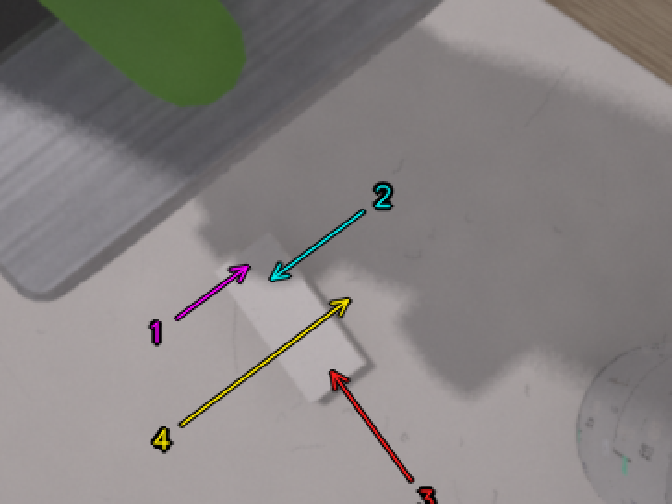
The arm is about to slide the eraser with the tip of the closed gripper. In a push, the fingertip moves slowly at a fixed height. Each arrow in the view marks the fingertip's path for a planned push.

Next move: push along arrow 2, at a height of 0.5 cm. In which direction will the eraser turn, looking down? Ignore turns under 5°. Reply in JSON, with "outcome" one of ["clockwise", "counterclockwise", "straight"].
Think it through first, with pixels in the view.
The push goes from (362, 211) to (272, 278).
In the view, it goes mostly left.
The center of mass is at (292, 317).
The push's line passes above the center of mass.
Pushing left, above the center of mass, turns it counterclockwise.
Answer: {"outcome": "counterclockwise"}
